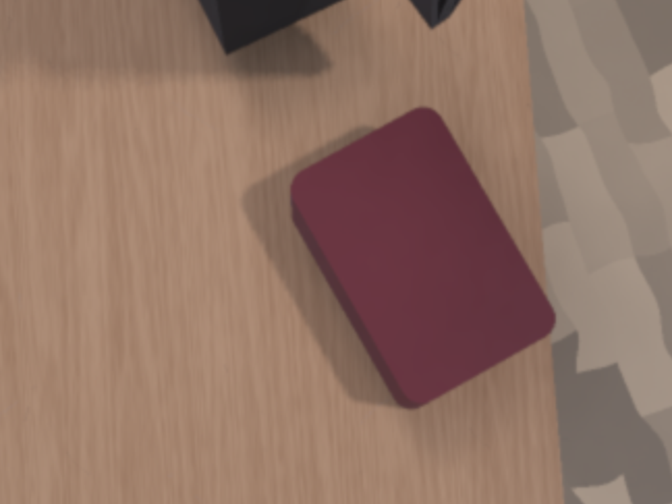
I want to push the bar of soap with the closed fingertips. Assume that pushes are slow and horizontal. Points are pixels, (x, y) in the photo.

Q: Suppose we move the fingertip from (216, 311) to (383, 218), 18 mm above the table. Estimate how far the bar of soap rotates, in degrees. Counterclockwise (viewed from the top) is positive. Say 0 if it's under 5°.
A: -22

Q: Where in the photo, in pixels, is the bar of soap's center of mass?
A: (417, 263)
